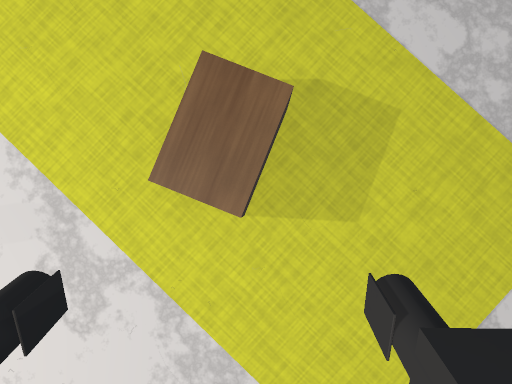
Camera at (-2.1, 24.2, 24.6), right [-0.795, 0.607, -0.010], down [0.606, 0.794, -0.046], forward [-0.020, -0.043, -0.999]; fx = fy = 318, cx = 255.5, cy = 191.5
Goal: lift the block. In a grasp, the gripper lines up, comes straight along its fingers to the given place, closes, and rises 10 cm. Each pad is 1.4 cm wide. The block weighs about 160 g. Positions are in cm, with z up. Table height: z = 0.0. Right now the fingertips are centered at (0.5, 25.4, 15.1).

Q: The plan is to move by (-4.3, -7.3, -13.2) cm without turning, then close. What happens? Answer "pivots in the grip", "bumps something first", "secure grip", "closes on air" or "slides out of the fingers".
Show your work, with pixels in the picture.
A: Open fingertips: (165, 123) and (288, 124)
Their height above the table: 1.9 cm
Way in: clear.
The fingers overlap it by 3.3 cm from their tips.
Width at the pads: 7.5 cm
Once gripped, the pads press on it about 10° from head-on.
Weight: about 160 g
Center of mass: (225, 140)
The pads can hold that.
Answer: secure grip

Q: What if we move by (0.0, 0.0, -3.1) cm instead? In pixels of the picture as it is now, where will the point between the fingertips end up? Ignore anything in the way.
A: (224, 270)

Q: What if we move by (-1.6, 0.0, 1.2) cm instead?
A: (257, 265)

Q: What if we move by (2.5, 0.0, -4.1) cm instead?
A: (181, 301)
